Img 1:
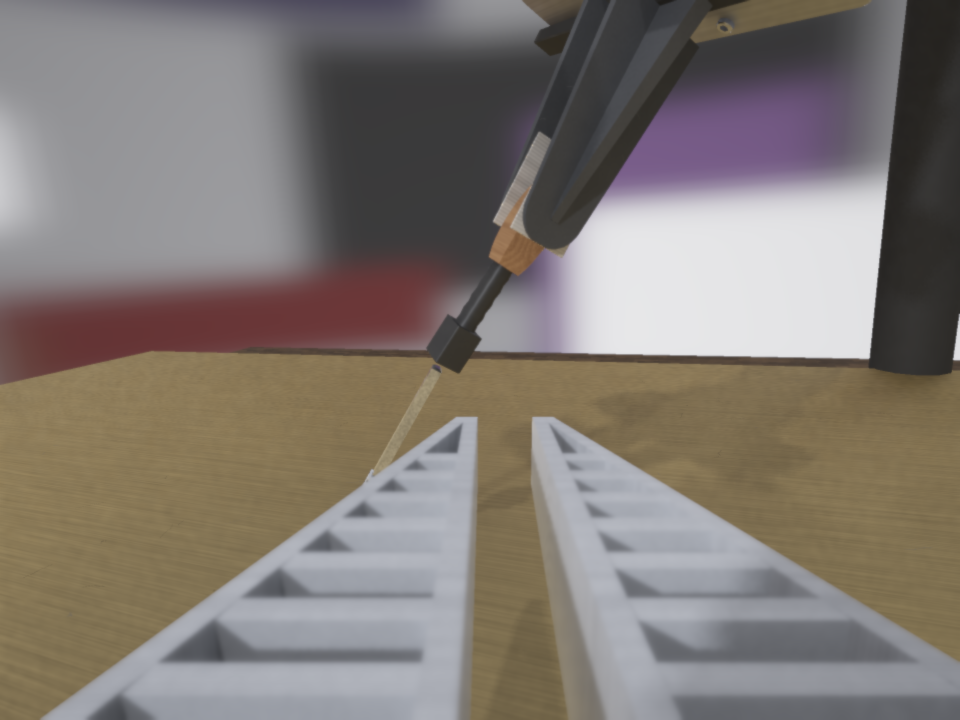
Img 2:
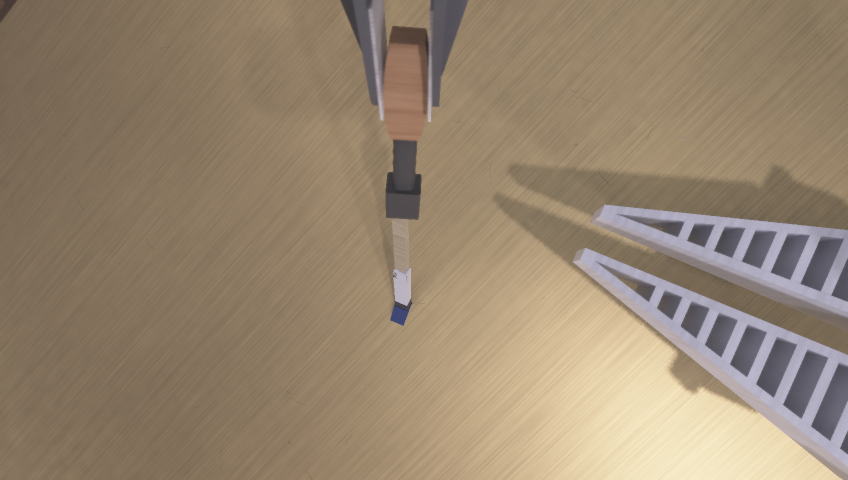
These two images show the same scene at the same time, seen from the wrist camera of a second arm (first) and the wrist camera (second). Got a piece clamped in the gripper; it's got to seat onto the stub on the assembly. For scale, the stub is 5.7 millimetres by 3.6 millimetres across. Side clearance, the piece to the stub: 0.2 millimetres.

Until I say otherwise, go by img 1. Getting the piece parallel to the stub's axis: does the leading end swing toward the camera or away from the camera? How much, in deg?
0 deg
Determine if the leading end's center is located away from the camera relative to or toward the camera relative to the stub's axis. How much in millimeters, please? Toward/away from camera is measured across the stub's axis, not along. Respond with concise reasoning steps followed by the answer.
Img 1: leading end at x=442, y=361, stub at x=438, y=366
Img 2: leading end at x=402, y=208, stub at x=399, y=212
Let g be the gap along the axis, d the offset away from img 1's camera, and s the offset to the right in img 1
s ≈ 0.3 mm
In img 1 it looks 2.4 mm out along the axis: 0.98 g + 0.21 d = 2.4
In img 2 it looks 1.2 mm across the axis (right is positive): -0.85 d + 0.53 s = 1.2
Solving: g = 2.7 mm, d = -1.2 mm
Answer: 1.2 mm toward
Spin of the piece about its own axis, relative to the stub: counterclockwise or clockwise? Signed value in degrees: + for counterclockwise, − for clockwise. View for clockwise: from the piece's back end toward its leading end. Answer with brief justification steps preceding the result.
Across its leading end, its midline runs from x=429, y=355 to x=454, y=367
Matched to the stub, that would run from x=429, y=353 to x=454, y=369
So it's rolled about 22° counterclockwise
Answer: 22
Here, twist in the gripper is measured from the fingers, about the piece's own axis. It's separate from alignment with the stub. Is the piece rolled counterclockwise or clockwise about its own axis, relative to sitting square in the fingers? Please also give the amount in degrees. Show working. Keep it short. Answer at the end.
Across its leading end, its midline runs from x=429, y=355 to x=454, y=367
Square in the fingers, that would run from x=429, y=355 to x=454, y=367
So it's rolled about 0°
Answer: 0 deg
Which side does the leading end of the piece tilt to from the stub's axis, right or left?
Left
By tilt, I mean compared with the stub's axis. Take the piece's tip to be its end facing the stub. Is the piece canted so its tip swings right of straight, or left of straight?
Left
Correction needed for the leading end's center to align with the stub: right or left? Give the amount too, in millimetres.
0.3 mm left
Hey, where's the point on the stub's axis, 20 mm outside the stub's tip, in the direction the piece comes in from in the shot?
x=466, y=316
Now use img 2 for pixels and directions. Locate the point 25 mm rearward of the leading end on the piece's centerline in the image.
x=404, y=160
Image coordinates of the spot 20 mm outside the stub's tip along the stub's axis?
x=398, y=178
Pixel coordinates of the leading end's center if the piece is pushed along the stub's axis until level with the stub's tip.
x=403, y=213
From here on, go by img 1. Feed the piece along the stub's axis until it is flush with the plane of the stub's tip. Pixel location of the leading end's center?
x=438, y=368
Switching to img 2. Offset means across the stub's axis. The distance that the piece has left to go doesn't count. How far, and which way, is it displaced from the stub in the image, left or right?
1.2 mm right
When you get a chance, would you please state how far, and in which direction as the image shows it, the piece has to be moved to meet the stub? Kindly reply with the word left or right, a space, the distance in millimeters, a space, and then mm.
left 1.2 mm
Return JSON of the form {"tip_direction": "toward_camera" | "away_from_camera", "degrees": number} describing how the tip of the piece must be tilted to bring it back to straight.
{"tip_direction": "away_from_camera", "degrees": 3}
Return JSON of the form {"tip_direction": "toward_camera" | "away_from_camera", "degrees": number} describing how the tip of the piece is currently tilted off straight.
{"tip_direction": "toward_camera", "degrees": 3}
